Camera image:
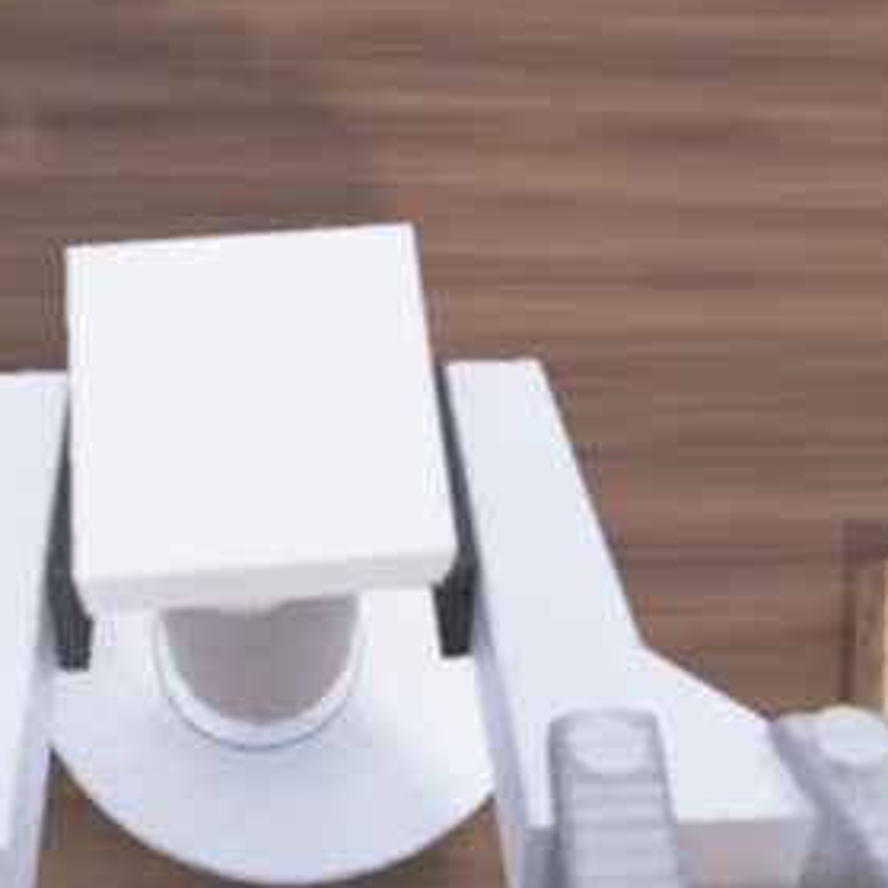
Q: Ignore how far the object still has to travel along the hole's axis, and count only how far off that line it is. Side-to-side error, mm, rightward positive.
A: -1.9 mm
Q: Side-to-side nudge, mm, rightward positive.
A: 1.9 mm
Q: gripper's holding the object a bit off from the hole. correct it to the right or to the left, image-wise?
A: to the right
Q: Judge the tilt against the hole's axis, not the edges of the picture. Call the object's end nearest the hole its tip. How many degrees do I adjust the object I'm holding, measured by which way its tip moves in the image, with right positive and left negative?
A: -4°
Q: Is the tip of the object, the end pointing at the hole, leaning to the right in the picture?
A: Yes
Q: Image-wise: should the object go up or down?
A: Up
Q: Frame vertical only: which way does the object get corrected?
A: Toward the top
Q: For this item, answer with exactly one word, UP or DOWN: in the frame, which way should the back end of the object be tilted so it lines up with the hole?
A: DOWN
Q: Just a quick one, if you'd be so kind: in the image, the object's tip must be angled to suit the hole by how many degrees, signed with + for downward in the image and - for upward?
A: -11°
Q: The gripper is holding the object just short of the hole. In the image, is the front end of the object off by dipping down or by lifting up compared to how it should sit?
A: down
